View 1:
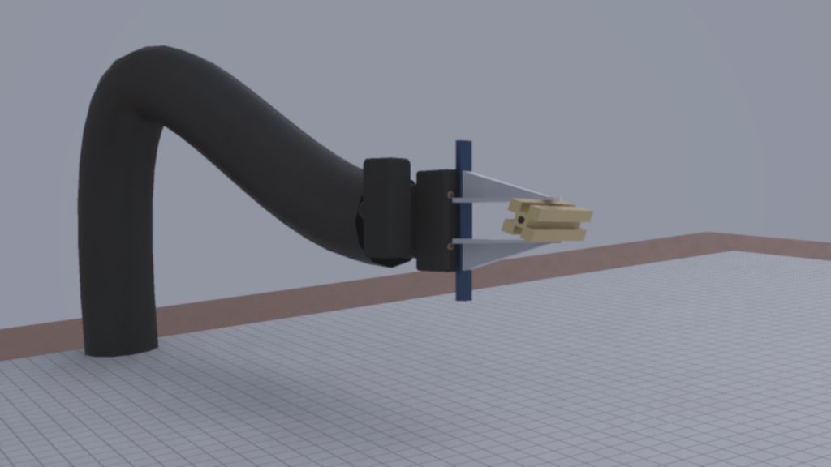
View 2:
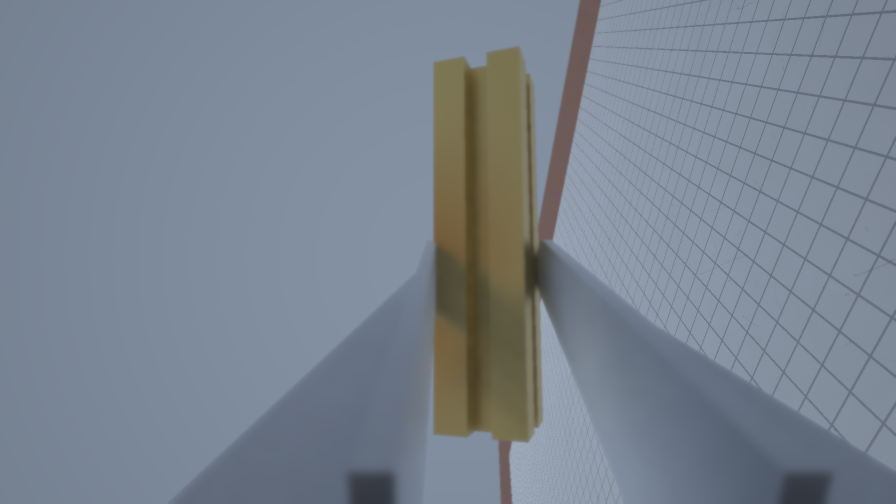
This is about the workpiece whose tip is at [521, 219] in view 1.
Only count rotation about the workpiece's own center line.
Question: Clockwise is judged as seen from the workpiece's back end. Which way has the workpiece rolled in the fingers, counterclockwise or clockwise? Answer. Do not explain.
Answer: counterclockwise
